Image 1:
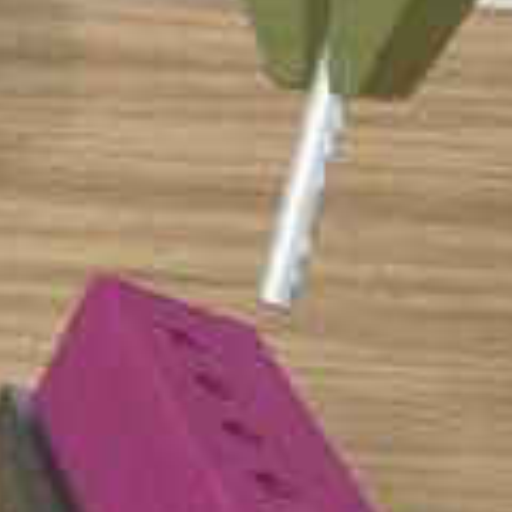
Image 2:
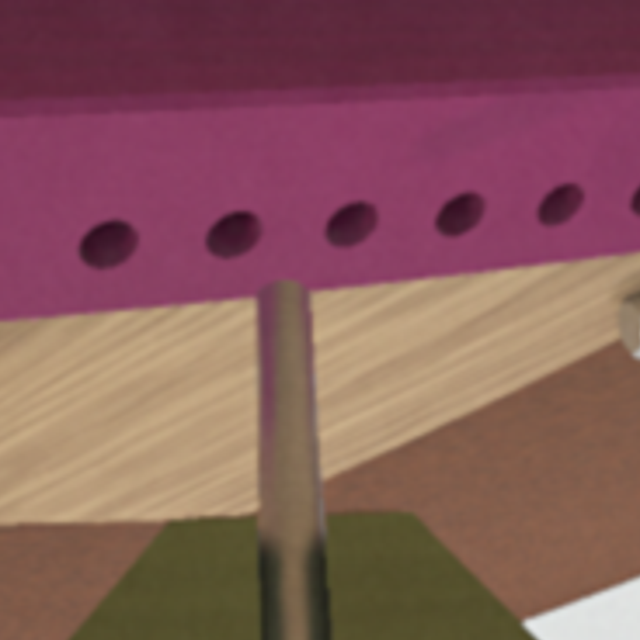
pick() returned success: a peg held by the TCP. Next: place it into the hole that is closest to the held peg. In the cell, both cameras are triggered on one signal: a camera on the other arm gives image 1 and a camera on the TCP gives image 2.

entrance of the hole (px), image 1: (215, 386)
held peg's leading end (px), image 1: (274, 307)
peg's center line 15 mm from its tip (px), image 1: (309, 172)
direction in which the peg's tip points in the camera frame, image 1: [-0.25, 0.97, -0.01]
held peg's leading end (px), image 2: (283, 297)
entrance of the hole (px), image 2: (234, 235)
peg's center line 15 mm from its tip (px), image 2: (288, 444)
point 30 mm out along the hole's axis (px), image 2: (389, 496)
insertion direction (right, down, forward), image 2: [-0.41, -0.51, 0.76]
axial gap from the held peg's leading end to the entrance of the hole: 0.0105 m
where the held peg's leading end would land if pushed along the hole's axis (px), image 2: (234, 215)
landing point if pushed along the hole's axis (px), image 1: (230, 390)
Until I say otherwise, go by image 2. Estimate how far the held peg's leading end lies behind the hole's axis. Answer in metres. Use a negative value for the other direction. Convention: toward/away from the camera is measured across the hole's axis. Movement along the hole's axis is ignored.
-0.0019
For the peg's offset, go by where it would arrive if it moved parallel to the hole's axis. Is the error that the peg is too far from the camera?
No
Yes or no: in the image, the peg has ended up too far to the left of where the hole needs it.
No
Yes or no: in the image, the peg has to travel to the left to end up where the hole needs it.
Yes
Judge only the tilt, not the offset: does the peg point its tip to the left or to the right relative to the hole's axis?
right
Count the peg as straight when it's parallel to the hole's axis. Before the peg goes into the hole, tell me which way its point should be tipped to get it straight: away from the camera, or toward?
Toward
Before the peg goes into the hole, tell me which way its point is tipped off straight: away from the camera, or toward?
Away
